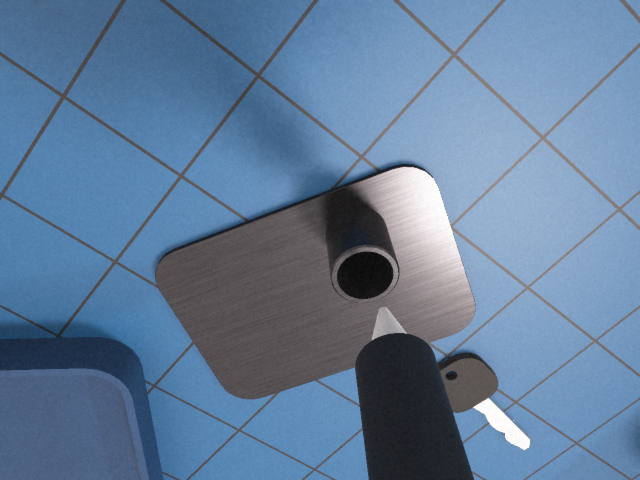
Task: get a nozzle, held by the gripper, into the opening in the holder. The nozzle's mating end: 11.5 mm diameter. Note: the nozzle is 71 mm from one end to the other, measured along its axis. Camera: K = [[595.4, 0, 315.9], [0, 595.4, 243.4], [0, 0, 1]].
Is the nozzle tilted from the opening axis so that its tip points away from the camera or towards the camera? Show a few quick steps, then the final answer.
If it were straight, the nozzle would be seen about 38° from end-on
It's seen about 35° from end-on
Its back end leans 38 - 35 = 3° towards the camera, so its tip points away from the camera
Answer: Away
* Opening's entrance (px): (365, 275)
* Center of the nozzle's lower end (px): (383, 311)
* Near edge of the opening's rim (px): (359, 252)
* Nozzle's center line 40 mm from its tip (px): (412, 442)
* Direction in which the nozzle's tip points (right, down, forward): [-0.02, -0.46, 0.89]
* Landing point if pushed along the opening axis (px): (375, 276)
